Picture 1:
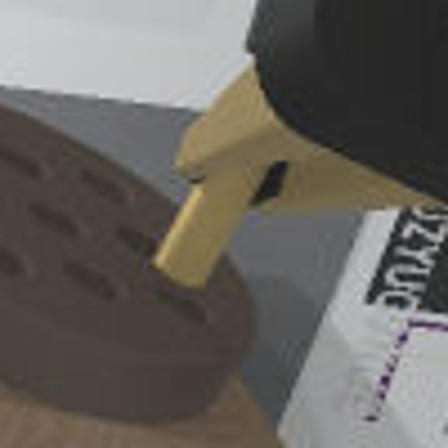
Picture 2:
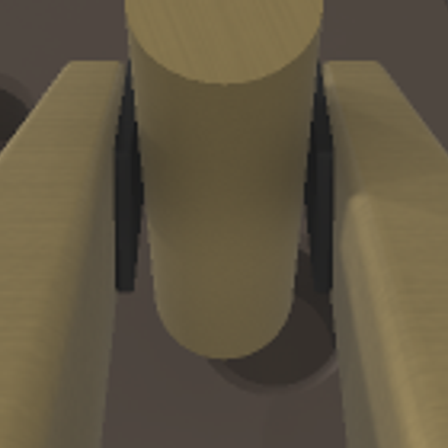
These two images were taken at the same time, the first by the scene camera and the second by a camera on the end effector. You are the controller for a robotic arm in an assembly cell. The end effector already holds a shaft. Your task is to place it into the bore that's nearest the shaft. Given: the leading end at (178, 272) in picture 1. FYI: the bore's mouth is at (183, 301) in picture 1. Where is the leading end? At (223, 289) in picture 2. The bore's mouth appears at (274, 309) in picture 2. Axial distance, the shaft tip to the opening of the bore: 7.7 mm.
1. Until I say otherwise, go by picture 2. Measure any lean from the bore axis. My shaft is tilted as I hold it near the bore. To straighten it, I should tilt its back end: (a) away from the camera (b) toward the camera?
b

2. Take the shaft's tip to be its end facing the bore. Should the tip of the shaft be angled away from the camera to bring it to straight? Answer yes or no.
yes

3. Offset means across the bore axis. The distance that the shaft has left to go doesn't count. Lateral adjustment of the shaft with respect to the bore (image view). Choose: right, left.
Right
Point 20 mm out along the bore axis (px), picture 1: (218, 245)
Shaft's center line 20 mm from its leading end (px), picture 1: (212, 212)
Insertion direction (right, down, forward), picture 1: [-0.53, 0.77, 0.36]
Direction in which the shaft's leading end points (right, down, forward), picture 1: [-0.51, 0.81, 0.29]
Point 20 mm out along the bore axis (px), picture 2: (279, 257)
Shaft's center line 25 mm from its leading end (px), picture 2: (223, 194)
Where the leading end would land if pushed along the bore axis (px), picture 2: (223, 308)
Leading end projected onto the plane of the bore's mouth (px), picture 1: (165, 294)

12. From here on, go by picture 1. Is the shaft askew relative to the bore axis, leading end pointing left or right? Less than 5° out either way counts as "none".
none
